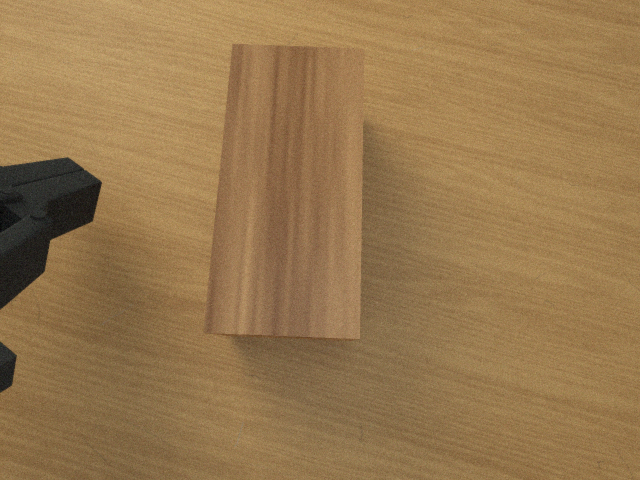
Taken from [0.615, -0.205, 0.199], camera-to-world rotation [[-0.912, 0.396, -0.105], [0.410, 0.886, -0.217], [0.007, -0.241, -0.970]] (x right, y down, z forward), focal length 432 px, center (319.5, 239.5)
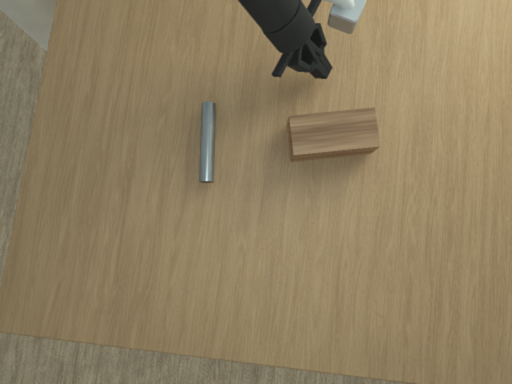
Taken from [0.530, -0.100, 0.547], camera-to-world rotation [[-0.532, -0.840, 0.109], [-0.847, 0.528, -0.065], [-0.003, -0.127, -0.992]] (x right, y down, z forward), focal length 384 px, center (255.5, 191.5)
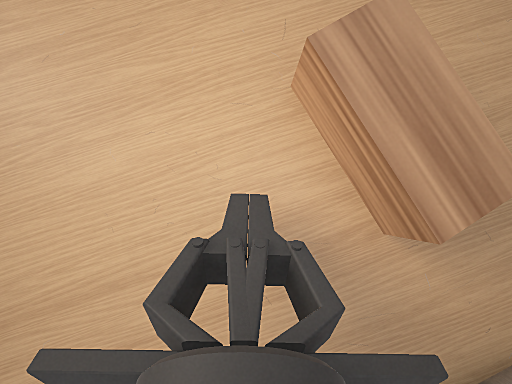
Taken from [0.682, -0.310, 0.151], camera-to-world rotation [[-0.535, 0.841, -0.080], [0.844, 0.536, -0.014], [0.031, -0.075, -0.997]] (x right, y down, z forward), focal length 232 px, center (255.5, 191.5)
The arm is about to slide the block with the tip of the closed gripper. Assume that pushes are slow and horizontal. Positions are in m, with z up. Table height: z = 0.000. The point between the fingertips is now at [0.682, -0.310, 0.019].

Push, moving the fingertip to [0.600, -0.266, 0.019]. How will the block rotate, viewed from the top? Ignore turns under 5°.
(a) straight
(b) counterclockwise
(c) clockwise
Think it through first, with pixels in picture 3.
The push goes from [248, 209] to [384, 131].
In picture 3, it goes mostly right.
The center of mass is at [390, 126]. Projected to the push's height, it's at [385, 129].
The push's line passes through the center of mass.
Pushing right, through the center of mass, slides it with almost no turn.
Answer: a

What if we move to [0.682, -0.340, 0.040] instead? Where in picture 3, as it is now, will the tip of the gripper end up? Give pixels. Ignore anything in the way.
[194, 174]

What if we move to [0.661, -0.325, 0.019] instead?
[246, 163]
